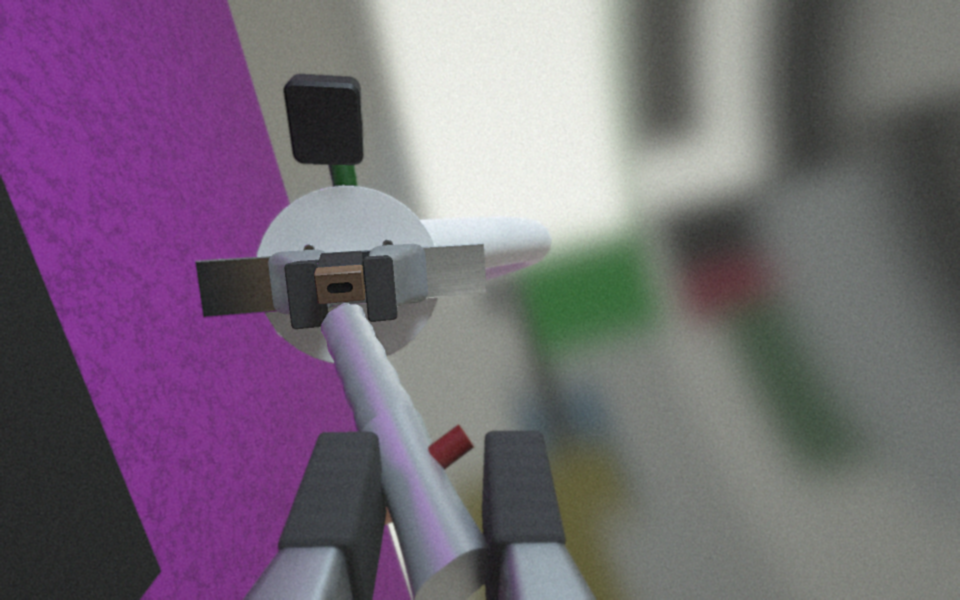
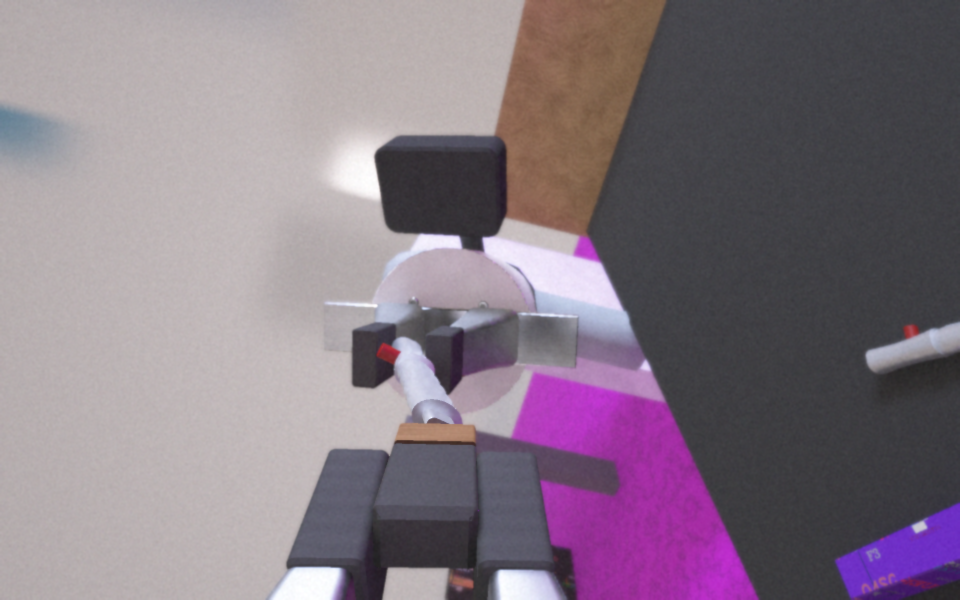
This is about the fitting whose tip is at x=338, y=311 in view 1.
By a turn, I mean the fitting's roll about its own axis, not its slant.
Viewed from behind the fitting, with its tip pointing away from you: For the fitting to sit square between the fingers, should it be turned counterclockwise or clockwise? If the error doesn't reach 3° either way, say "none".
Clockwise

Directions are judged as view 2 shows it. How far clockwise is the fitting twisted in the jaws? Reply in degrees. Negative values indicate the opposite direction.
+26.3
